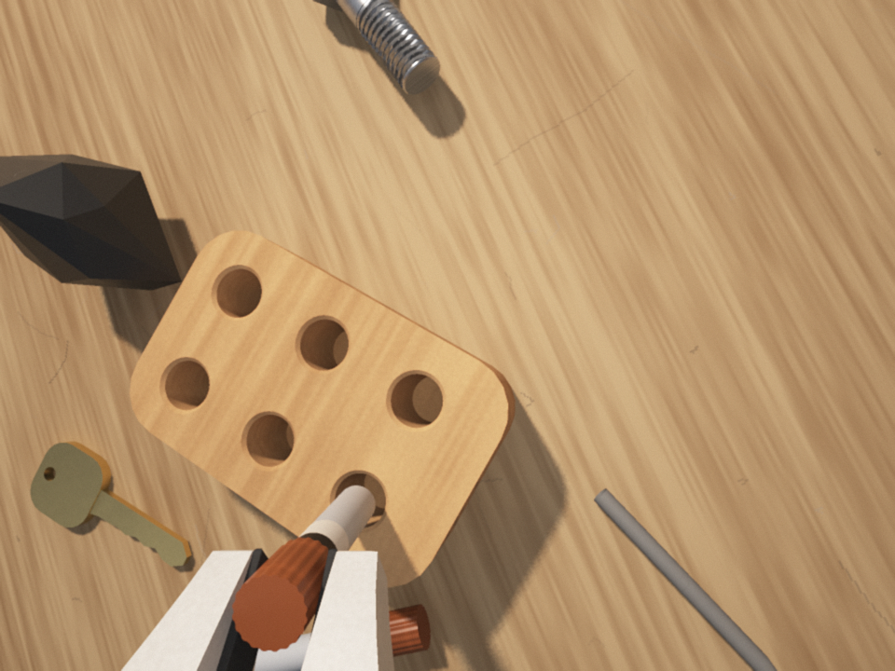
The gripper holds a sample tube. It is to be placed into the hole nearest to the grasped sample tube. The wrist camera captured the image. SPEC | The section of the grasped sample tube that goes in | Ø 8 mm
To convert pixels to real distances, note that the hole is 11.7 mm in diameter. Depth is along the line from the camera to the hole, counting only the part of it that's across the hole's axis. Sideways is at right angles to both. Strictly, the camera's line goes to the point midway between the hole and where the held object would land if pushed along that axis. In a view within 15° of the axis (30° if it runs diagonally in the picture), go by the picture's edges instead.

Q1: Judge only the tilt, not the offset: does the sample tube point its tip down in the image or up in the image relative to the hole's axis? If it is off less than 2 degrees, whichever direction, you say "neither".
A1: up
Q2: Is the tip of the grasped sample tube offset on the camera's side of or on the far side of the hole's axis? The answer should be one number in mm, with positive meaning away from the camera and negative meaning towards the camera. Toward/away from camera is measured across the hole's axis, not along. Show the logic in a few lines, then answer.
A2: Tip at (357, 503), hole at (358, 501)
Gap along the axis ≈ 1.7 mm
Pushed straight in, it lands at (360, 501)
Its miss has a component of 1.6 px towards the camera
Scale that way ≈ 4.47 px/mm
Offset = 1.6 / 4.47 = 0.4 mm
So: -0.4
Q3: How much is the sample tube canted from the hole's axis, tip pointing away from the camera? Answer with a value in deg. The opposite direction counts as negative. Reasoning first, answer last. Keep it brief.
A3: Tip at (357, 503)
30 mm back along its center line: (310, 562)
If it were straight, that would be at (291, 543)
The difference has a component of 6.7 px towards the camera
At about 6.03 px/mm, that's 6.7 / 6.03 = 1.1 mm
Its rear end leans asin(1.1 / 30) = 2° that way, so its tip points away from the camera
So: 2
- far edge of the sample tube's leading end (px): (343, 511)
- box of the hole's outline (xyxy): [333, 474, 384, 529]
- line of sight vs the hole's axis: 23 degrees
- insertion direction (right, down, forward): [0.18, 0.09, 0.98]
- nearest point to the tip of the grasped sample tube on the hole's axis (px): (356, 503)
